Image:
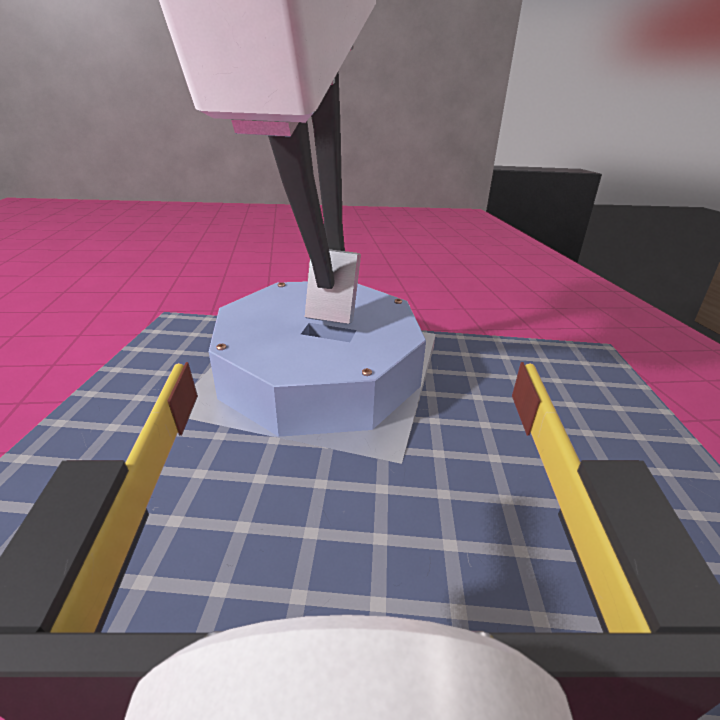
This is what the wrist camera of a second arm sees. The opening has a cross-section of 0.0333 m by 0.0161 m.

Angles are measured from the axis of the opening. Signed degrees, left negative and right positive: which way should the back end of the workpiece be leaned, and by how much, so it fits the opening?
-7°
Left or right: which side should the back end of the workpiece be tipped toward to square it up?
Left
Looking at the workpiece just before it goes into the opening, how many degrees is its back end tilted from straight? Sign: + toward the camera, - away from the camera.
-21°
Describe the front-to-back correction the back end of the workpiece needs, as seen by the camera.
Leaning toward the camera
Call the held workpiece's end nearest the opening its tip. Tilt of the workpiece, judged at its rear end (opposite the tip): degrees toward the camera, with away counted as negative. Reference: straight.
-21°
